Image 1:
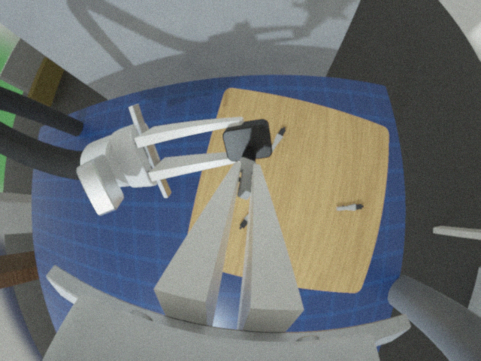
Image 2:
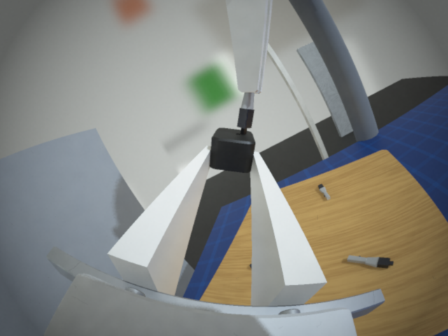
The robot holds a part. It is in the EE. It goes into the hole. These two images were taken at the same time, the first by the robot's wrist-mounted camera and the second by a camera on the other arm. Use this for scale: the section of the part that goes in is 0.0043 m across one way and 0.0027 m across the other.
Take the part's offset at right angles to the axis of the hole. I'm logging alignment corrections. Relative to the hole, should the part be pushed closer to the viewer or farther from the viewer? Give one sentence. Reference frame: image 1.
It should be pushed closer to the viewer.

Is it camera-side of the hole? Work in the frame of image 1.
No.

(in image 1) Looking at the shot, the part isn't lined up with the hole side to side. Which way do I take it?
Left

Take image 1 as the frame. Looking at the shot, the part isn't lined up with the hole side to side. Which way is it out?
Right

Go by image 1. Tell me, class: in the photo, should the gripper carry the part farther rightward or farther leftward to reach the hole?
It should carry it farther leftward.
